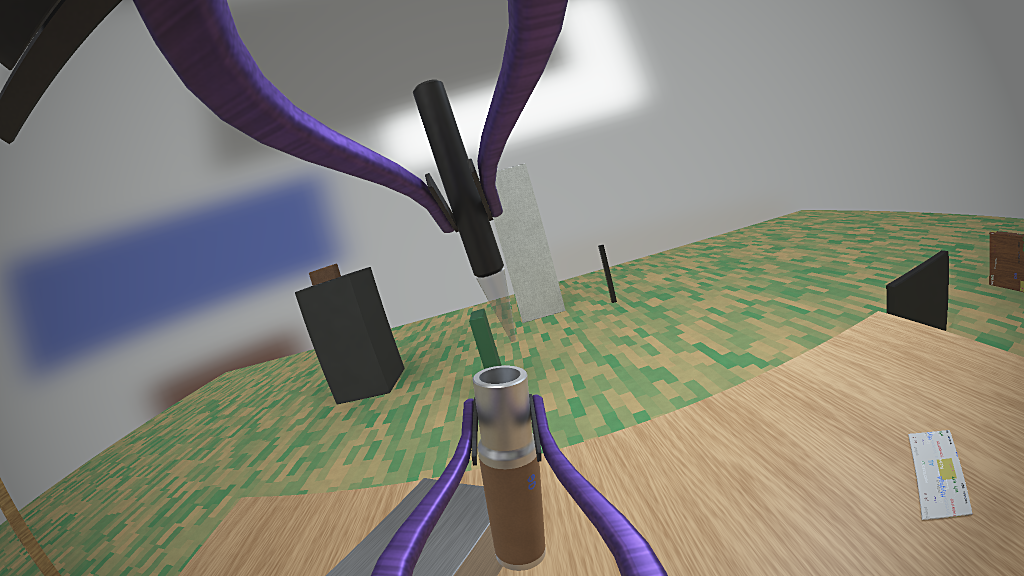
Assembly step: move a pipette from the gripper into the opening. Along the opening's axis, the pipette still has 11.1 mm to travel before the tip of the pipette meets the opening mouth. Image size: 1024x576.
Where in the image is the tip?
[513, 340]

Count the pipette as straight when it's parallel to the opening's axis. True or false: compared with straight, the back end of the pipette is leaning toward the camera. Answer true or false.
true

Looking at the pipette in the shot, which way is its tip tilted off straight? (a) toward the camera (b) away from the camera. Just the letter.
b

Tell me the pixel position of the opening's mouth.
[499, 375]

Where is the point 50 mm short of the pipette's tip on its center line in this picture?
[458, 179]

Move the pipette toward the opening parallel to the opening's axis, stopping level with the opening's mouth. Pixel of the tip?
[516, 374]

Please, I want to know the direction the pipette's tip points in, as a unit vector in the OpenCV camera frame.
[0.31, 0.93, 0.20]

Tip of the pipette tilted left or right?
Right

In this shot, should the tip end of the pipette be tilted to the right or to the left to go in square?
It should be tilted to the left.
